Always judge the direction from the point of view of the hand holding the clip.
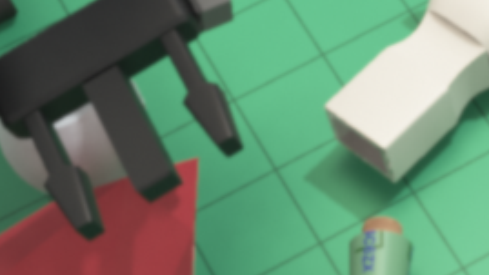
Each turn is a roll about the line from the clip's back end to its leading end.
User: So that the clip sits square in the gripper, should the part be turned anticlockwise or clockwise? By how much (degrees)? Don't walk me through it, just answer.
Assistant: 15° anticlockwise
